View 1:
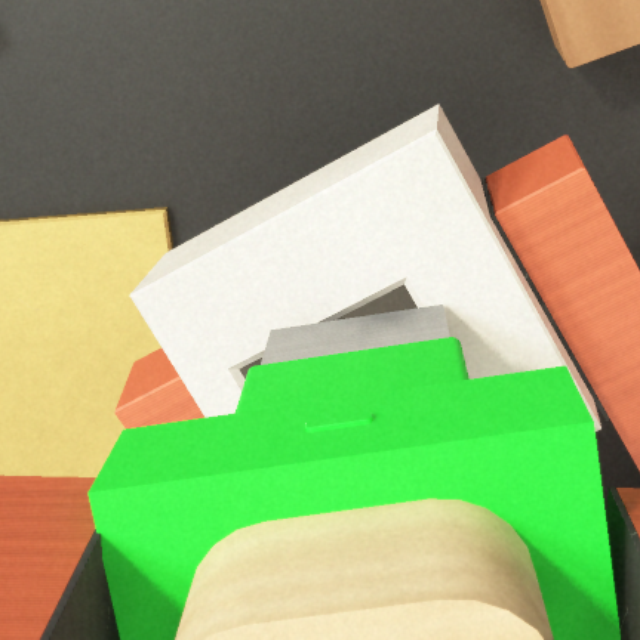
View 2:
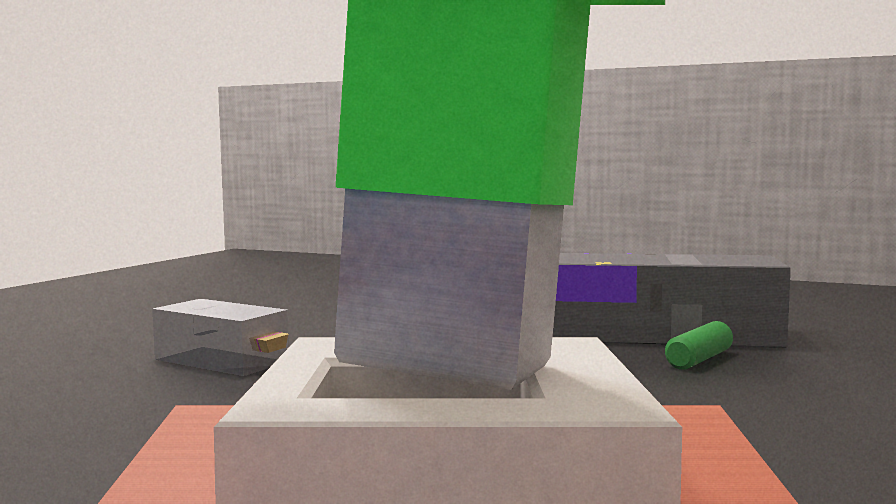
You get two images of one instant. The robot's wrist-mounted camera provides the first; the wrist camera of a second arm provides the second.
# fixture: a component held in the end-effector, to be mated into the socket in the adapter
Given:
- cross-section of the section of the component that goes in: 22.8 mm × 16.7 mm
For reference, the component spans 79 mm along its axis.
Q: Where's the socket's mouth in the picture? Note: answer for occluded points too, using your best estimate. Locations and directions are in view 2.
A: (423, 375)

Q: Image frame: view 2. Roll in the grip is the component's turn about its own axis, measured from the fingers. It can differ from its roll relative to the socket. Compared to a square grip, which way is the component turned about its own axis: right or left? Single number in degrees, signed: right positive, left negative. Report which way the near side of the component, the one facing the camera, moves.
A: 9.7

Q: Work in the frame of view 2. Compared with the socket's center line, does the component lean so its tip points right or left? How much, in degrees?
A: Left, 4.5°

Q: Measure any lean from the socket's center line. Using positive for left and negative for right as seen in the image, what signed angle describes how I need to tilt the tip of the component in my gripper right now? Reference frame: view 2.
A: -4.5°

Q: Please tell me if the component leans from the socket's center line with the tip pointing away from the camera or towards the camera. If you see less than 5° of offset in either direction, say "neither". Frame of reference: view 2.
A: neither

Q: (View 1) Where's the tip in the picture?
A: (366, 374)

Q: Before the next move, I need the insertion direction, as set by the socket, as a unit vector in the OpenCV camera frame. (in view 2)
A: [0.00, 1.00, 0.09]

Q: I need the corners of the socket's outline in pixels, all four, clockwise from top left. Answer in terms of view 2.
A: (330, 359), (520, 359), (535, 396), (306, 396)

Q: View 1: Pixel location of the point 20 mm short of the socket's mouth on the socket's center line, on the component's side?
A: (342, 451)

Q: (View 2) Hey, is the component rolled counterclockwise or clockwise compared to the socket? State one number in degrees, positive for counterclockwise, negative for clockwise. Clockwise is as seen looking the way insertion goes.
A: -20.2

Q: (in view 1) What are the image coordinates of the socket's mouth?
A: (355, 390)

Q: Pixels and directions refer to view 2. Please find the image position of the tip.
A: (445, 364)

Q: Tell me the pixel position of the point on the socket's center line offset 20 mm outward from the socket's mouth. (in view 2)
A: (423, 213)

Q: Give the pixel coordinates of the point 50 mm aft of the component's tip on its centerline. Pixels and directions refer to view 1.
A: (363, 539)

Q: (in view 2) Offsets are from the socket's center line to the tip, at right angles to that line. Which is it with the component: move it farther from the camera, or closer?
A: Move it closer to the camera, 1.6 mm.

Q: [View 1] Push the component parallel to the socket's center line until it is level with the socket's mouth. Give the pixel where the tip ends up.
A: (366, 371)

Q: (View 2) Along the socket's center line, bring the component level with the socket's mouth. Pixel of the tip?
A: (445, 372)
